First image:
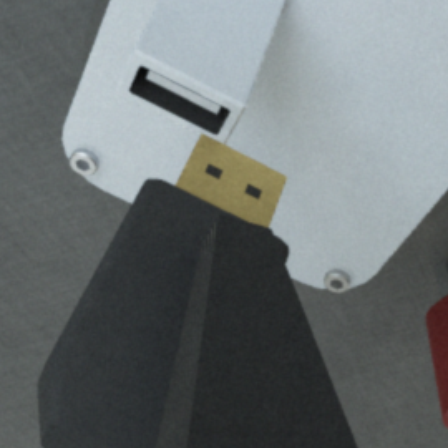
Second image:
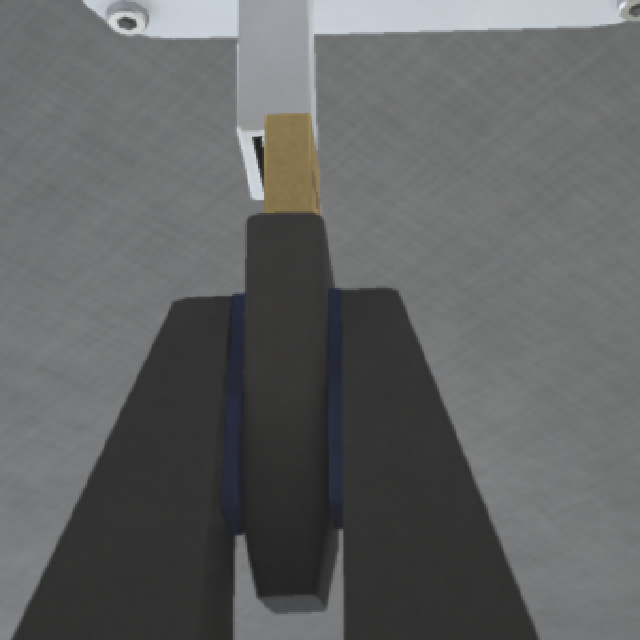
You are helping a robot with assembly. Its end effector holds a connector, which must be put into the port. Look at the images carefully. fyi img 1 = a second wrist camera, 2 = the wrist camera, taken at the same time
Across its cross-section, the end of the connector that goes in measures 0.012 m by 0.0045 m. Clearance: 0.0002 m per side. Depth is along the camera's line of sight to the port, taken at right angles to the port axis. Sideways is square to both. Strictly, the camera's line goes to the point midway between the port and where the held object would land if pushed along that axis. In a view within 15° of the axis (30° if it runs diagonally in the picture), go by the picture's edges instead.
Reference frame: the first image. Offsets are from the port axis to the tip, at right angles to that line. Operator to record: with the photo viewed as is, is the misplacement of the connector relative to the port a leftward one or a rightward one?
Rightward
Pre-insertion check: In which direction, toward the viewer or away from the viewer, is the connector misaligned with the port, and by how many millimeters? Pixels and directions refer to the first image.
Away from the viewer, 3.0 mm
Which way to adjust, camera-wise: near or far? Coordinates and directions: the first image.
Near.
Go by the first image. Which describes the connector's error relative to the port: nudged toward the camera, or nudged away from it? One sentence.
It's nudged away from the camera.
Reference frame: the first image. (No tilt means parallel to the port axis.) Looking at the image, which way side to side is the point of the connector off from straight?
Right
